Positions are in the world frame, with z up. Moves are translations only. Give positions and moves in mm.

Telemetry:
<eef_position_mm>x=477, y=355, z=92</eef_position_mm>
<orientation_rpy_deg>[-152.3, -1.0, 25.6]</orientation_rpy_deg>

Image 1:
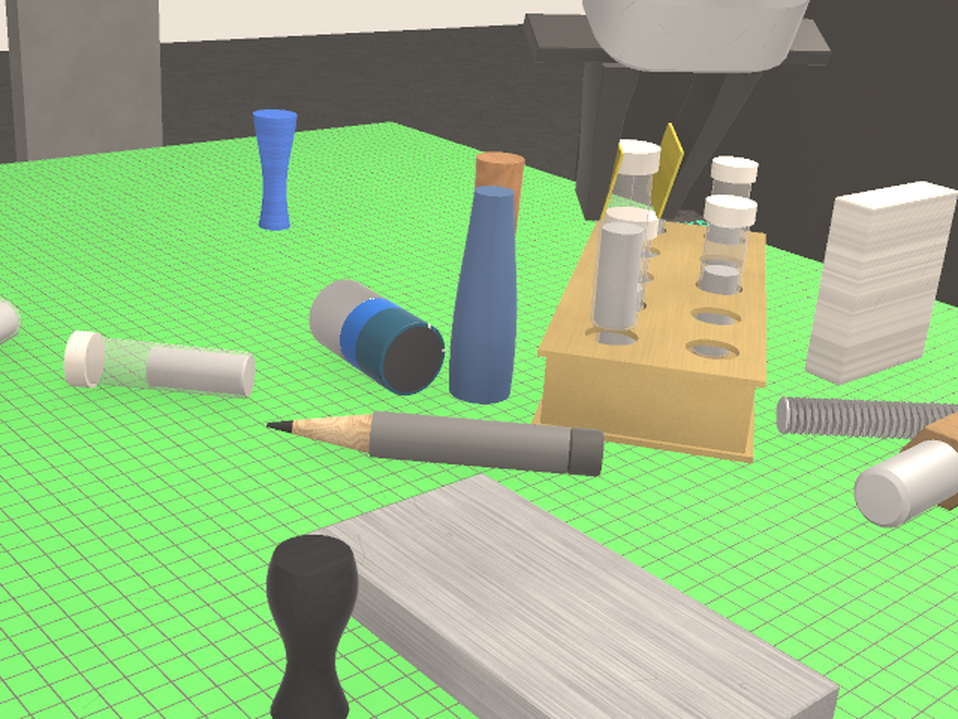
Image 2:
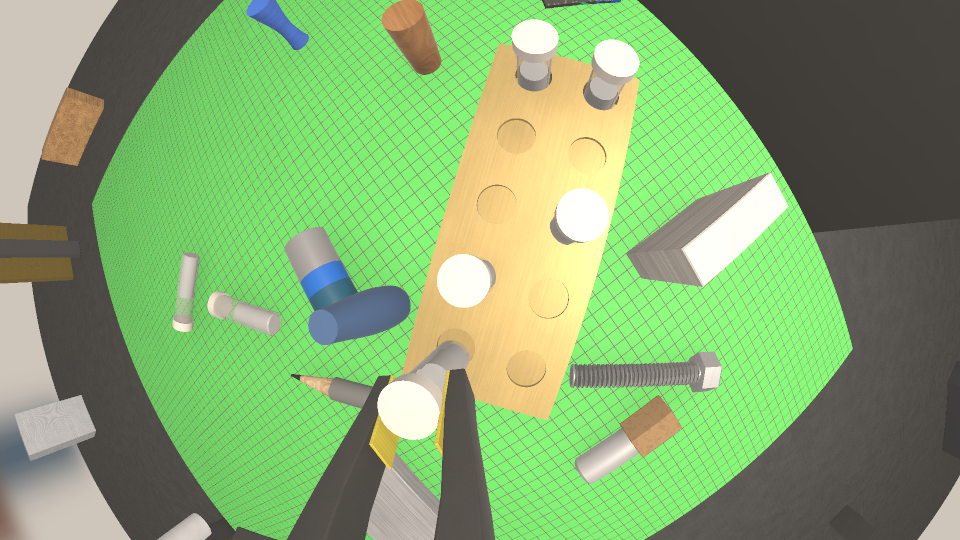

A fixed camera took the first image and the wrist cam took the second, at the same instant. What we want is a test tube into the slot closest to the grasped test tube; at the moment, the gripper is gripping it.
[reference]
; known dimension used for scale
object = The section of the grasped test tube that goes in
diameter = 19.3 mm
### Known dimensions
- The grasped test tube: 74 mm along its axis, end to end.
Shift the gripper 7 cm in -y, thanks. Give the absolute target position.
x=477, y=285, z=92
